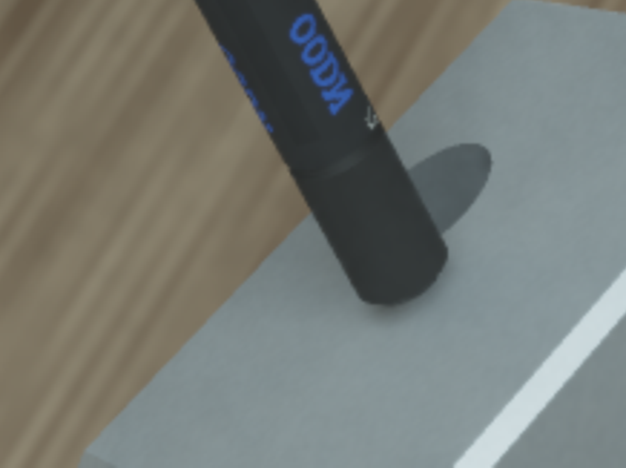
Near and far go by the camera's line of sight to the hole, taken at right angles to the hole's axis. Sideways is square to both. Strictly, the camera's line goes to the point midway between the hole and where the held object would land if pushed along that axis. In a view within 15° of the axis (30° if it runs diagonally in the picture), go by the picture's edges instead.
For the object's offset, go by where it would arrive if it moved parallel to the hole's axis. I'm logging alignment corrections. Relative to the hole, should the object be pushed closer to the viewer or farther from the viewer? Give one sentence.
It should be pushed farther from the viewer.

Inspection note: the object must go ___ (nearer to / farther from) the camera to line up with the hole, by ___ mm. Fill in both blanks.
Farther from, 10 mm

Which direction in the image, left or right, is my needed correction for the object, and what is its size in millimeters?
Right, 5 mm

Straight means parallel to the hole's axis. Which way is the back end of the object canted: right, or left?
It's canted right.

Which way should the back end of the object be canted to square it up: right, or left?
It should be canted left.

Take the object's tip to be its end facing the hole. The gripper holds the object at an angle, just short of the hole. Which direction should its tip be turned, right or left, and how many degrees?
Right, 10 degrees
